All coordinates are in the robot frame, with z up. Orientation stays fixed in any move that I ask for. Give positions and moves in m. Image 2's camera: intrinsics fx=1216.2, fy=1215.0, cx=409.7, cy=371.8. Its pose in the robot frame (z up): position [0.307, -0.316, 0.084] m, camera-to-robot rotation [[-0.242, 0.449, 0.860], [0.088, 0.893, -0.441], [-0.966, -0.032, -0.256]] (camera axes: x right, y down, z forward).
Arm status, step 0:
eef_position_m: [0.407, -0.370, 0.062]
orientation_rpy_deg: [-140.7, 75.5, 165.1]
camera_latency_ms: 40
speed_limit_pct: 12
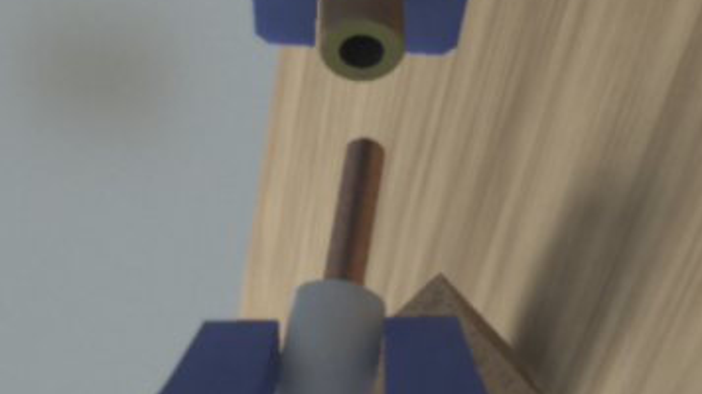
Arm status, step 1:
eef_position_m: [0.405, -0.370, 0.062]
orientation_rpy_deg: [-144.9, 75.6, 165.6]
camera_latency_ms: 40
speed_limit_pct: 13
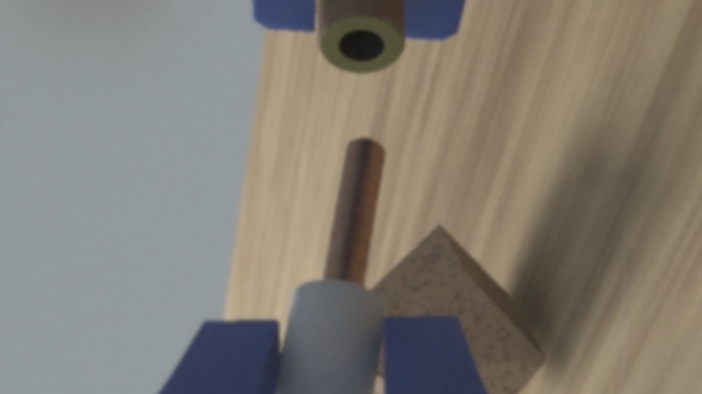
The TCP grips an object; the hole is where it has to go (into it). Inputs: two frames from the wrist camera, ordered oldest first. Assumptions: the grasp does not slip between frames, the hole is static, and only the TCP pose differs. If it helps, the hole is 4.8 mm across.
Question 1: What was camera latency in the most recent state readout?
40 ms
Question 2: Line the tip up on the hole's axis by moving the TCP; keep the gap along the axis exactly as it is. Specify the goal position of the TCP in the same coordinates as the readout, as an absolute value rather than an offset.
[0.404, -0.370, 0.063]
